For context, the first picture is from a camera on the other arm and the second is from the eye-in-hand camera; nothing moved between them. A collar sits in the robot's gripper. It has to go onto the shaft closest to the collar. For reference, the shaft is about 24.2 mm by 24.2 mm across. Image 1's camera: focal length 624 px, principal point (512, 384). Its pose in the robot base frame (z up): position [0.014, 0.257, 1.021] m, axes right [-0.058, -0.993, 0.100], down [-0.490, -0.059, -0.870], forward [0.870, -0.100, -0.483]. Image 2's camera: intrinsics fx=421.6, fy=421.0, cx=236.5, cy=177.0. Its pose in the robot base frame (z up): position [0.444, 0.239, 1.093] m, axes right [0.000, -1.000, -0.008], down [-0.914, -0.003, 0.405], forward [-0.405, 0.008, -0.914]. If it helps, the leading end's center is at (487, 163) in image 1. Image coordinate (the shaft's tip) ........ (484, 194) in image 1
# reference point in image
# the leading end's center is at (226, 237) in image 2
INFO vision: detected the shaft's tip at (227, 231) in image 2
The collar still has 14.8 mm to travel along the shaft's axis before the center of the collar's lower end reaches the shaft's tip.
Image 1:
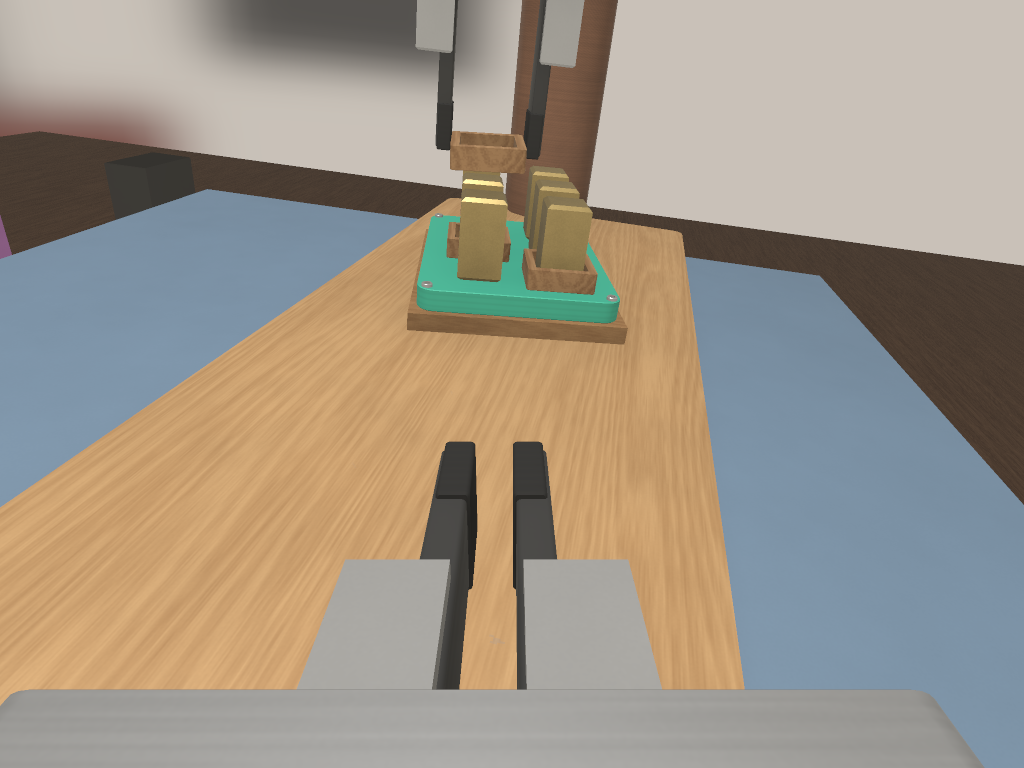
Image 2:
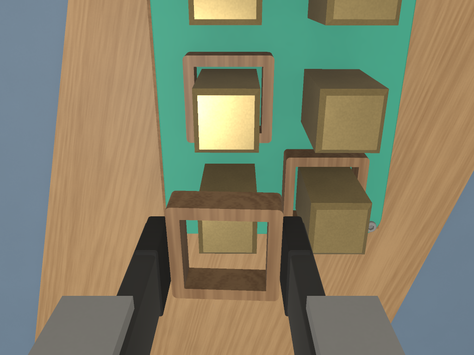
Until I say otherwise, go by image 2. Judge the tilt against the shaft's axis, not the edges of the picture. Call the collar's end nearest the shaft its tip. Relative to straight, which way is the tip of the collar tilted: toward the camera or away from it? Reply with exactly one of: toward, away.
toward
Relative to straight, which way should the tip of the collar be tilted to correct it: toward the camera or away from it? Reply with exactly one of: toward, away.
away
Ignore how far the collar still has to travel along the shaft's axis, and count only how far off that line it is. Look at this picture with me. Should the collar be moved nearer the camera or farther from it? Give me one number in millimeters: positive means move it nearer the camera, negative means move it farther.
-6.6 mm
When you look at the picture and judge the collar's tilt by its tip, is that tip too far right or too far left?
The tip is too far right.
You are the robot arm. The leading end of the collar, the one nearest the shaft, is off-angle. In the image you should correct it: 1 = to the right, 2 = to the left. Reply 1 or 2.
2
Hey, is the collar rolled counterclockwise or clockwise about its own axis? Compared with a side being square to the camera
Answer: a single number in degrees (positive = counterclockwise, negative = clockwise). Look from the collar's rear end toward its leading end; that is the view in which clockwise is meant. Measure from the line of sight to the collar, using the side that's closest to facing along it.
6
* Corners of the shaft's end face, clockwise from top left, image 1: (465, 188), (502, 191), (504, 200), (465, 196)
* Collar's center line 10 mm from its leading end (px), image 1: (487, 143)
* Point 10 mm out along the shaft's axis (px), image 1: (486, 175)
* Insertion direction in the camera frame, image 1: [-0.10, 0.87, 0.48]
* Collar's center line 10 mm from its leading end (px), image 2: (224, 253)
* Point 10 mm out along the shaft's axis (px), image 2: (226, 245)
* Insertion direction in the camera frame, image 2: [0.01, -0.41, 0.91]
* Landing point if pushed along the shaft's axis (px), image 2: (227, 217)
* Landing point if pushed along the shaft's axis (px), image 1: (484, 191)
